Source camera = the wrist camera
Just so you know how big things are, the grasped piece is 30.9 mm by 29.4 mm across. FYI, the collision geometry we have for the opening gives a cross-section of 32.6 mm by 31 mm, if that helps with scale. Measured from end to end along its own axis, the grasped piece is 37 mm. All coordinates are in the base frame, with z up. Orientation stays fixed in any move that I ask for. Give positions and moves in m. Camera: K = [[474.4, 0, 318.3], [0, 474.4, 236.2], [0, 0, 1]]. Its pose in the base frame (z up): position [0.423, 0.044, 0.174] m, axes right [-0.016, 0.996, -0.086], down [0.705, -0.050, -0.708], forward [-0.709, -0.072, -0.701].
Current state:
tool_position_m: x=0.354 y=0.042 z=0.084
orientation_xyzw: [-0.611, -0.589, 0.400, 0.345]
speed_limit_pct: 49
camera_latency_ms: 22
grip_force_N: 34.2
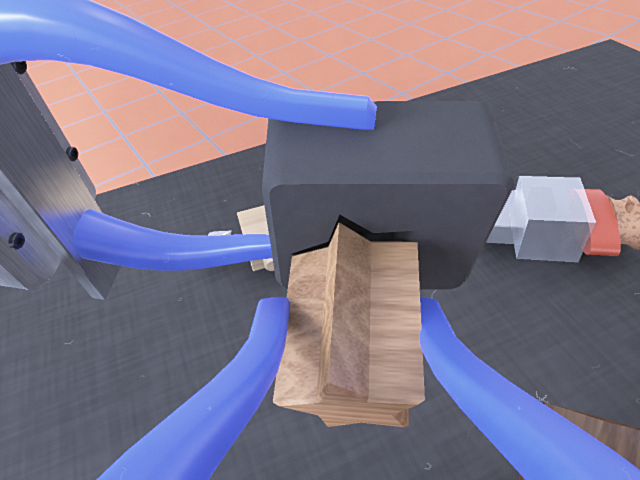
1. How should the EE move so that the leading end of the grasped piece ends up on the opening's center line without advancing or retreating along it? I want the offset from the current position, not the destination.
x=0.000 y=0.000 z=0.000
